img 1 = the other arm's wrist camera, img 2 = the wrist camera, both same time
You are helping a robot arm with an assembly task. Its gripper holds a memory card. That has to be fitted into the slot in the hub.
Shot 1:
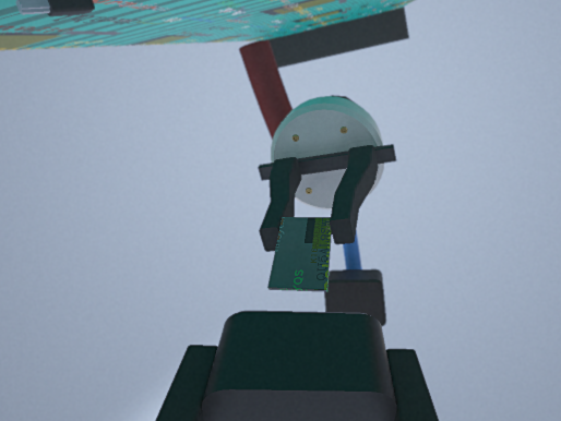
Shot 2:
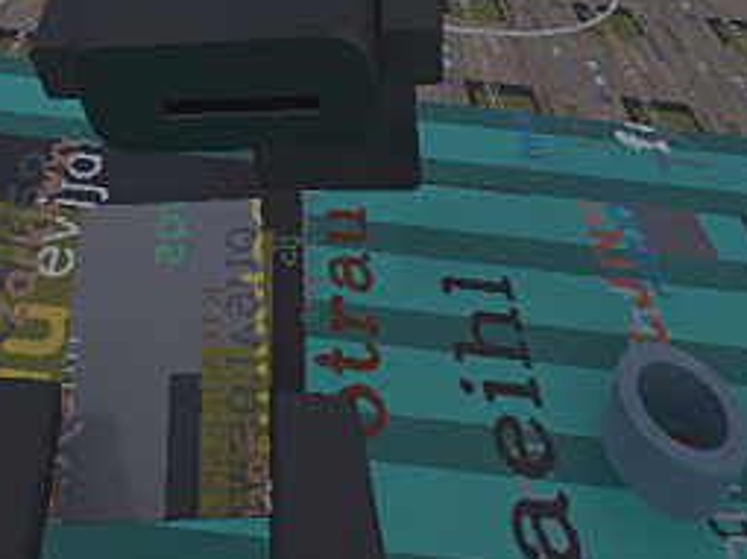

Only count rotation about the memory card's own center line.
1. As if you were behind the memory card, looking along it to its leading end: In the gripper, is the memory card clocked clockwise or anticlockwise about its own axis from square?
anticlockwise
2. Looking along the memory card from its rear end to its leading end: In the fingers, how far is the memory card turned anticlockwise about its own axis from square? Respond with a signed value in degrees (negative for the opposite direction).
7
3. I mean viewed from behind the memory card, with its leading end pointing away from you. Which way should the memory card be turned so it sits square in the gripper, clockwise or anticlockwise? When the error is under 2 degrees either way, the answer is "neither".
clockwise
